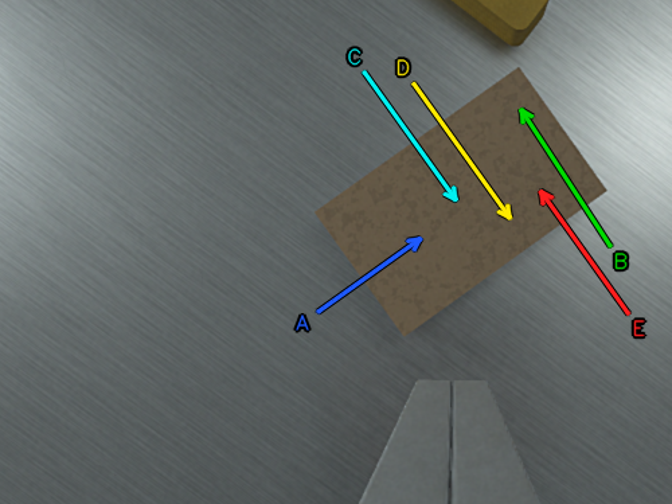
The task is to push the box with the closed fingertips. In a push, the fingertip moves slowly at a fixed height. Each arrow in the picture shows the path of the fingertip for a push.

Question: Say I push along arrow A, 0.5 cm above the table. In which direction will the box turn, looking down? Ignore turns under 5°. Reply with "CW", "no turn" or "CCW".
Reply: no turn
